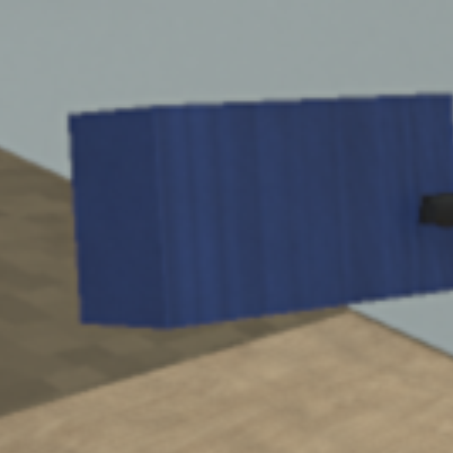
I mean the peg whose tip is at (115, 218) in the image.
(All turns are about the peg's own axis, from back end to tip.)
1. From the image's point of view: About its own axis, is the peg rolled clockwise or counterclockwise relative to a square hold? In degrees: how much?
counterclockwise, 13°
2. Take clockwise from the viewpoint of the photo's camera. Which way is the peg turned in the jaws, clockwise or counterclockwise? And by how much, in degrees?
counterclockwise, 13°
